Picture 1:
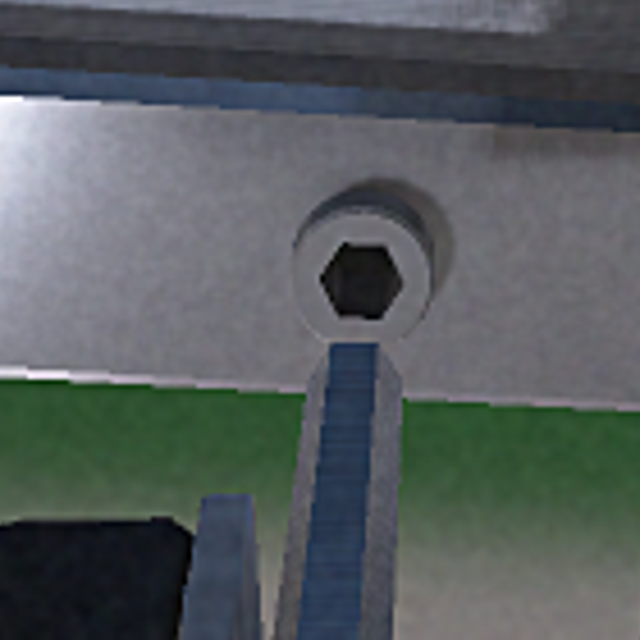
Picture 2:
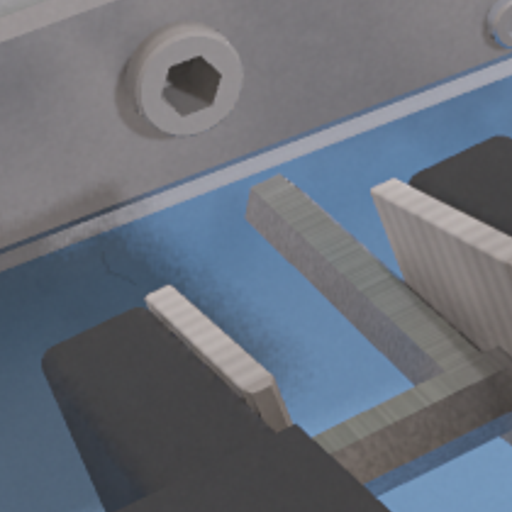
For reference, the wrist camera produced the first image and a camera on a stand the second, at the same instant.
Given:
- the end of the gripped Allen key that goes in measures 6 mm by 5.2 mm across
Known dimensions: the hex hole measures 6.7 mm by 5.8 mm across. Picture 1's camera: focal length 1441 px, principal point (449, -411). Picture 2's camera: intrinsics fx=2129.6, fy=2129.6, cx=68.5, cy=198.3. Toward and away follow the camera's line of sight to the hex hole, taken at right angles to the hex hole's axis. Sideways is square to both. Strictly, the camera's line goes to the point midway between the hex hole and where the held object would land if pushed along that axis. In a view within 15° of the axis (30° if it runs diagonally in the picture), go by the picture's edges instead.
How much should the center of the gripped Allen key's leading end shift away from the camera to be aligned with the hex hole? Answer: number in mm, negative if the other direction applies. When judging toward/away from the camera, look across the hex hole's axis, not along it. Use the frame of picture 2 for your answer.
-3.2

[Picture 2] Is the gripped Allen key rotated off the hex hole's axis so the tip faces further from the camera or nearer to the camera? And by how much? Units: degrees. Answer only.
further, 5°

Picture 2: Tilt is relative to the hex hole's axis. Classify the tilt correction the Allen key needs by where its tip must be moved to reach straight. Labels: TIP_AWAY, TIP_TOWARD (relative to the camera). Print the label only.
TIP_TOWARD

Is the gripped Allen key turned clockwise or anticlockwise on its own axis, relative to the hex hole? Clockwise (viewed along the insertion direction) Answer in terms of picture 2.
anticlockwise

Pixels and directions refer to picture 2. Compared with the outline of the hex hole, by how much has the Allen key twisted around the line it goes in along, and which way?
Anticlockwise, 4°.
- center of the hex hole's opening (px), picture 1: (361, 281)
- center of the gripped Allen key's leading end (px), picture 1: (355, 377)
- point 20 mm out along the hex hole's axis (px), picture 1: (348, 436)
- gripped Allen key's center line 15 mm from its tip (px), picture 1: (339, 561)
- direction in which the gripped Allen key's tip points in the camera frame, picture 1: [-0.01, -0.11, 0.99]
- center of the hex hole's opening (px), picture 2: (191, 86)
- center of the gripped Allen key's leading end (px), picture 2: (272, 203)
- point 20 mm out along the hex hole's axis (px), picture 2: (267, 169)
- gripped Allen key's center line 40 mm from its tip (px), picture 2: (465, 384)
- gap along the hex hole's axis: 19.8 mm
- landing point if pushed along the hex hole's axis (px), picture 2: (196, 118)
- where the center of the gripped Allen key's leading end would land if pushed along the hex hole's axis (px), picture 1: (367, 234)
